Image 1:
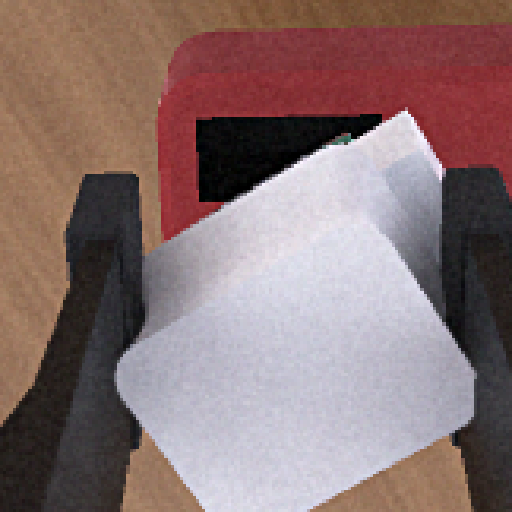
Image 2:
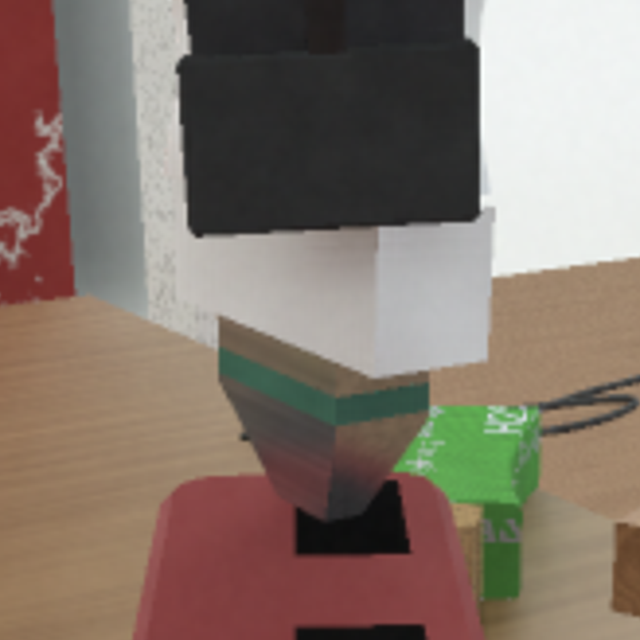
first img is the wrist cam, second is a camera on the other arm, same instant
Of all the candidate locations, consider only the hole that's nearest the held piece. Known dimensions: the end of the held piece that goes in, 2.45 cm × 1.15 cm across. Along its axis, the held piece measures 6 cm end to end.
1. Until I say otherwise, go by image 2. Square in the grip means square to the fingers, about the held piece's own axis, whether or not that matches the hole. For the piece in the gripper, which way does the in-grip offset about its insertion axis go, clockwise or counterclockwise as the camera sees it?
counterclockwise
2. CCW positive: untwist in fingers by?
-31°
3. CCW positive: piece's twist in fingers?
+31°
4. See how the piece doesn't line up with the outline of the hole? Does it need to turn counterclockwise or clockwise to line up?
clockwise
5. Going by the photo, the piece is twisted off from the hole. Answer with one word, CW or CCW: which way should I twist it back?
CW
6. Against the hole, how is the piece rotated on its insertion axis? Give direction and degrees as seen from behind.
Anticlockwise 31°
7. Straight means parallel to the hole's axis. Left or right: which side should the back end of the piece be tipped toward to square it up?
Left
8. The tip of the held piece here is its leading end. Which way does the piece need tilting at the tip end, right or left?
Right
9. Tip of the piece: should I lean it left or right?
Right.
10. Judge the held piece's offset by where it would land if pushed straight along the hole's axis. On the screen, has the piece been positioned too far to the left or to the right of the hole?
It has been positioned too far to the left.
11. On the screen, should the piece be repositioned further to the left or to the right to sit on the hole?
It should be repositioned further to the right.
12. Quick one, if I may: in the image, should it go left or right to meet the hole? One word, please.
right
